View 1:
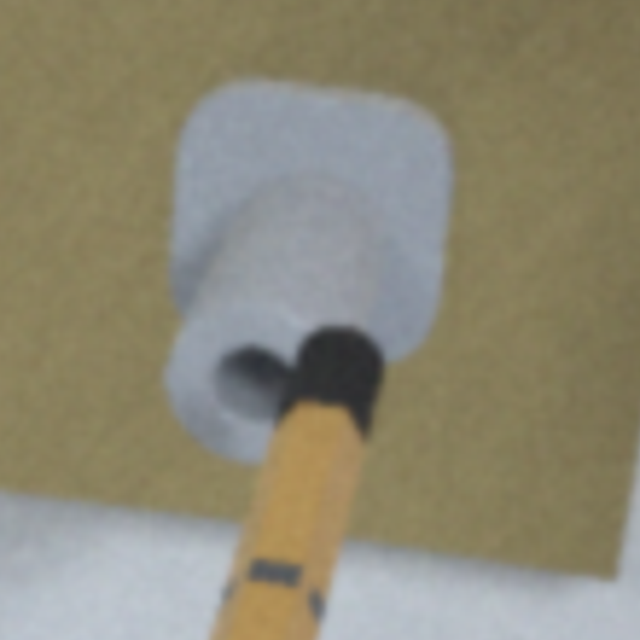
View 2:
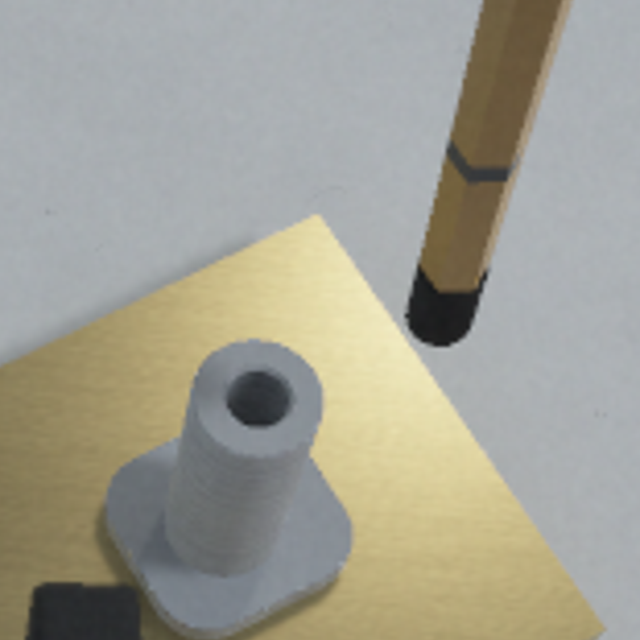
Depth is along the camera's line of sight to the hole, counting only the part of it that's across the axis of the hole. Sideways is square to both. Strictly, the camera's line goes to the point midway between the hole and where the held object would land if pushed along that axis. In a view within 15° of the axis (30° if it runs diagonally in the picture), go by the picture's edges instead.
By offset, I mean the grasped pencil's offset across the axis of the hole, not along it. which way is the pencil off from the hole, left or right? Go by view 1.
right
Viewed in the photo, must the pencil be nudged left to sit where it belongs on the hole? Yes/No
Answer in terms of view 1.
Yes
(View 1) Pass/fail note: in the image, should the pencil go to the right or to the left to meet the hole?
To the left
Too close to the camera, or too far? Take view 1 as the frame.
Too close.
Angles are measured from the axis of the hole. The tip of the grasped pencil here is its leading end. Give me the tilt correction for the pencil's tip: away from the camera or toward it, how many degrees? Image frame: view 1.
Away from the camera, 6°
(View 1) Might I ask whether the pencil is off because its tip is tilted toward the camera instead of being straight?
Yes
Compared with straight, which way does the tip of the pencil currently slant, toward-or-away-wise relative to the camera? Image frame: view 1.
Toward the camera
